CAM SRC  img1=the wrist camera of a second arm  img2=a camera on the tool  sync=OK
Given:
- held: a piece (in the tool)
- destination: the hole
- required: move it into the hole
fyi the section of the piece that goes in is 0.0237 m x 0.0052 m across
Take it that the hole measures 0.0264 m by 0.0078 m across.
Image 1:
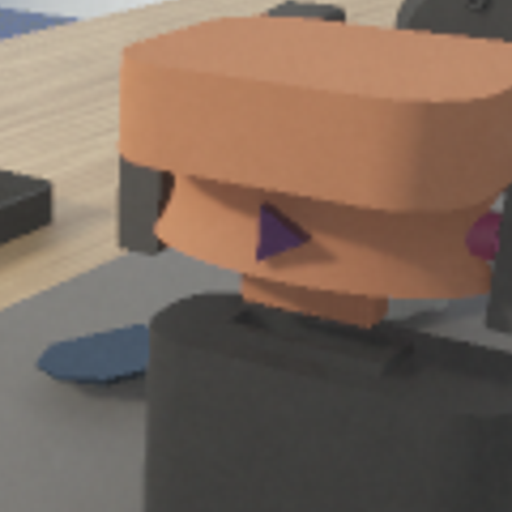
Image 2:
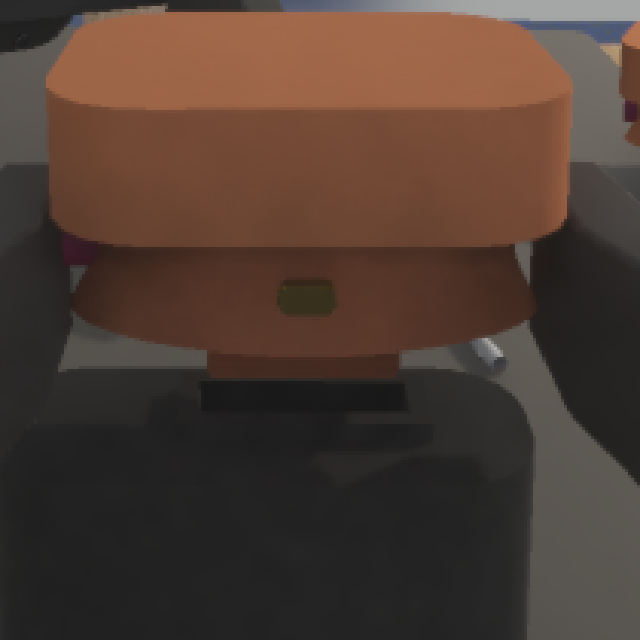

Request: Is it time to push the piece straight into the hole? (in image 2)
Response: Yes. It's lined up and straight, so slide it straight in.

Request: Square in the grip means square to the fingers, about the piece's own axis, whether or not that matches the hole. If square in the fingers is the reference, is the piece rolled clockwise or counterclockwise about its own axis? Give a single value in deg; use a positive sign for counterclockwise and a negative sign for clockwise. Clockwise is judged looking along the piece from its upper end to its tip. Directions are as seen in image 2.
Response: 0
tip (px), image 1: (312, 308)
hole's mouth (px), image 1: (309, 330)
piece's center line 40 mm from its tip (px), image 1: (336, 57)
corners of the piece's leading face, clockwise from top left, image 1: (243, 299), (257, 290), (382, 318), (370, 328)
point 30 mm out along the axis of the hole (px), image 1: (327, 149)
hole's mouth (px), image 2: (302, 396)
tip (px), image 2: (302, 368)
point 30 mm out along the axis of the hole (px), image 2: (303, 169)
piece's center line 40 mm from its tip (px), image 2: (303, 58)
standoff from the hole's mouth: 3.8 mm
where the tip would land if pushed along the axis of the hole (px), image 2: (302, 396)
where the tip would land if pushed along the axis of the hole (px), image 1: (309, 330)

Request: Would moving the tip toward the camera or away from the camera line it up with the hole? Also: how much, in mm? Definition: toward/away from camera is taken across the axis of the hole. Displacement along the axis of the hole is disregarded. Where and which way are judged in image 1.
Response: 0.0 mm
